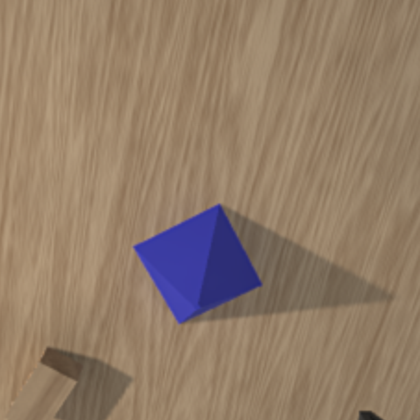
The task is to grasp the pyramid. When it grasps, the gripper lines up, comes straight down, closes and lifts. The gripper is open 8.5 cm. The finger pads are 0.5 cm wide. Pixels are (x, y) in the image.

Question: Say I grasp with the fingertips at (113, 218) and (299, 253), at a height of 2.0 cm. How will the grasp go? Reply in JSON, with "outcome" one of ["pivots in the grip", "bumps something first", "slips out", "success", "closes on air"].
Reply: {"outcome": "closes on air"}
